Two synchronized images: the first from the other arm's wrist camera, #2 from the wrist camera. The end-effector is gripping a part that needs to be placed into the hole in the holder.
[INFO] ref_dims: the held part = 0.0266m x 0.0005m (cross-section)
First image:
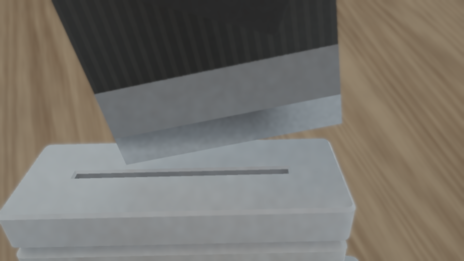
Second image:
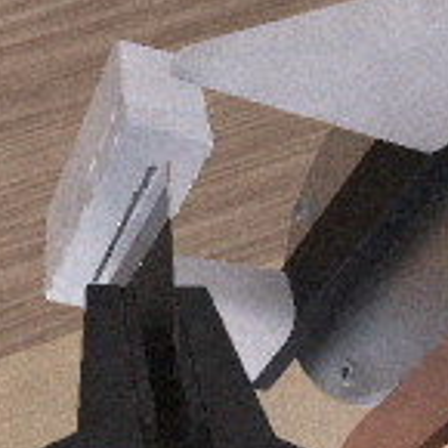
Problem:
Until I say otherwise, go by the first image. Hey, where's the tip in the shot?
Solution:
[231, 143]
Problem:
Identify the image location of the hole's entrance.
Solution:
[181, 172]
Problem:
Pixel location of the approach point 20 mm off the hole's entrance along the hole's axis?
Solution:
[162, 12]
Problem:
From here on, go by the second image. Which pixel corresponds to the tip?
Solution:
[136, 217]
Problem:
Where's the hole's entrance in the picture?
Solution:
[121, 229]
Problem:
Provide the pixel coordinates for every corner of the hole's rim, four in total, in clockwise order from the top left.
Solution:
[149, 167], [155, 168], [97, 284], [91, 283]
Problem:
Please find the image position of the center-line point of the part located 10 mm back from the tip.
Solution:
[137, 271]
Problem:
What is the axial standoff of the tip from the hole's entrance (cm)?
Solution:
0.41
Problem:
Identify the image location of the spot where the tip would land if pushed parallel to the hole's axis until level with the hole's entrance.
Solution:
[134, 200]
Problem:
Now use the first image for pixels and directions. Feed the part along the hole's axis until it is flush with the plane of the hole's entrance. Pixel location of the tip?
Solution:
[232, 169]
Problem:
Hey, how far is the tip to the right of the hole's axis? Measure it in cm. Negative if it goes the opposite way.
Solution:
0.64
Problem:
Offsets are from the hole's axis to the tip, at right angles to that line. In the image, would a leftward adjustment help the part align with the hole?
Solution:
Yes
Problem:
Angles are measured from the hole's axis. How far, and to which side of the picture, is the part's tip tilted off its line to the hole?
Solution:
10.2° to the right
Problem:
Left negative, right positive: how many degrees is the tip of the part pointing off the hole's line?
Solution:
10.2°
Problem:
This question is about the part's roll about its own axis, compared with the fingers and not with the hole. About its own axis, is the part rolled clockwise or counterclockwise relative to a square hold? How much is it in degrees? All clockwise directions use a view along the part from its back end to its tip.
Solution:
13.9° clockwise
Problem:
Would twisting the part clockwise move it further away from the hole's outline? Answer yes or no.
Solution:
No
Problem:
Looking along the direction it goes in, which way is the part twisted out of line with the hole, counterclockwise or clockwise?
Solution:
It's twisted 2.2° counterclockwise out of line.
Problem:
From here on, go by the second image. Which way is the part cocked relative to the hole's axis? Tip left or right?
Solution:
right
